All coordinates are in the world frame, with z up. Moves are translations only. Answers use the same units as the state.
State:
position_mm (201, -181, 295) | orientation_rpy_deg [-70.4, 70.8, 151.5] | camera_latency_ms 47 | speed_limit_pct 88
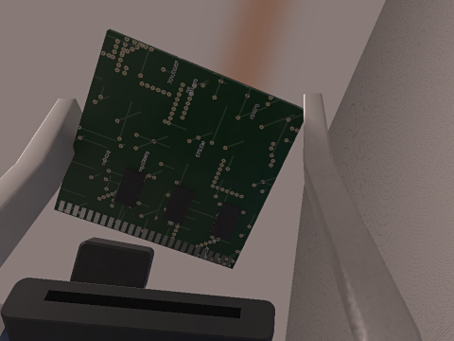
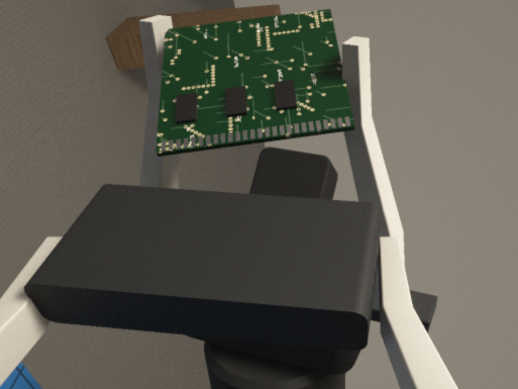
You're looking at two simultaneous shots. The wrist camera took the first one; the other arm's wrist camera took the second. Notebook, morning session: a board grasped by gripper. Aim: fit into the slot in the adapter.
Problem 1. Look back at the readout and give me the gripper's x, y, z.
(201, -181, 295)
